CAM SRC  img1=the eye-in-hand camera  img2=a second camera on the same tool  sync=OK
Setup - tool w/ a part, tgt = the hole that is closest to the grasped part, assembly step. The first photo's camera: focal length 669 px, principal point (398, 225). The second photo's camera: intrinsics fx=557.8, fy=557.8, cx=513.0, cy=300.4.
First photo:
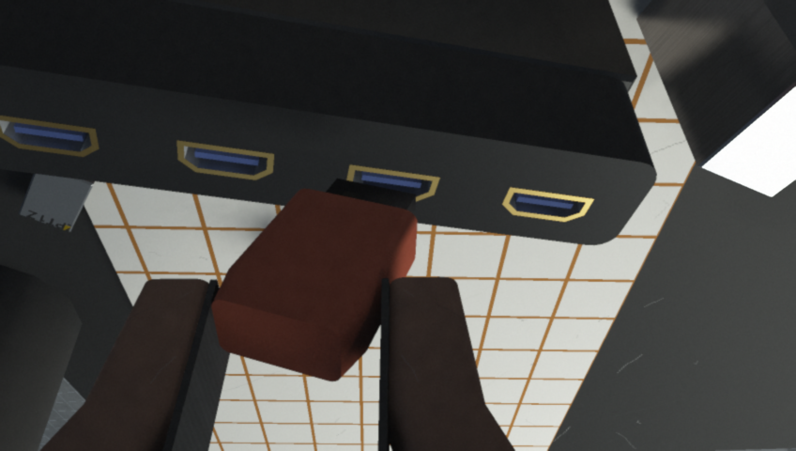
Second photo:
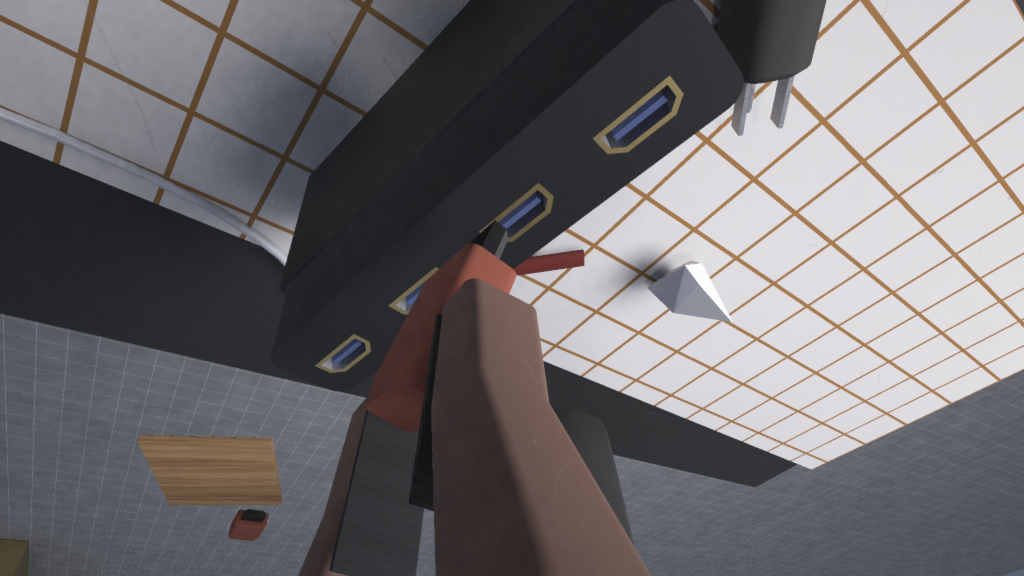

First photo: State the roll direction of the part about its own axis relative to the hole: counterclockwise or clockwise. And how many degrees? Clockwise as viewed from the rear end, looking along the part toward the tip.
Counterclockwise, 12 degrees
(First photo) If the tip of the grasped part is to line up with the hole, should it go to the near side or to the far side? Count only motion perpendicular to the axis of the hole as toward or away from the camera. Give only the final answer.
Far side
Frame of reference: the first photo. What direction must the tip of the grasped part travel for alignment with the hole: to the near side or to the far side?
Far side
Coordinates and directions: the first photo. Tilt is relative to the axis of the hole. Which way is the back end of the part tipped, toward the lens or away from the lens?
Toward the lens
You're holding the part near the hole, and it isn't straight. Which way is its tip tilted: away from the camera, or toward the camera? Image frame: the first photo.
away
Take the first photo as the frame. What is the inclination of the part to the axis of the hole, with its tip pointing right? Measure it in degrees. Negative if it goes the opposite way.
+19
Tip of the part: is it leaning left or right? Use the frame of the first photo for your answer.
Right.
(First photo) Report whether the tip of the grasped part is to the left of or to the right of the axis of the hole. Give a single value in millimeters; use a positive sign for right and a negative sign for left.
-2.7
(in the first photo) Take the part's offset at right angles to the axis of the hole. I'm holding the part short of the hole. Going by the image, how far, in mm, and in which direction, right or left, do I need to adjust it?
2.7 mm, right
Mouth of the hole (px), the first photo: (391, 184)
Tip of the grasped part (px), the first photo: (376, 196)
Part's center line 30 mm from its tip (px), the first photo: (298, 308)
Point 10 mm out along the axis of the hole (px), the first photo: (391, 225)
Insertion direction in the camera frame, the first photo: [0.00, -0.76, 0.65]
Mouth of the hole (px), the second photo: (519, 217)
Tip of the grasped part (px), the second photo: (485, 243)
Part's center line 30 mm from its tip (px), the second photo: (423, 374)
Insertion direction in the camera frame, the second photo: [-0.10, -0.72, 0.68]
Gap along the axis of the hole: 10.1 mm
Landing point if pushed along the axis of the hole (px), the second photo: (482, 210)
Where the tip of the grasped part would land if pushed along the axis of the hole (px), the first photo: (377, 155)
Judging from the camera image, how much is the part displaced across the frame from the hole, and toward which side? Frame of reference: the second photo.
7.3 mm toward the left
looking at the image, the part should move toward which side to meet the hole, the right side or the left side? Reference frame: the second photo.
the right side
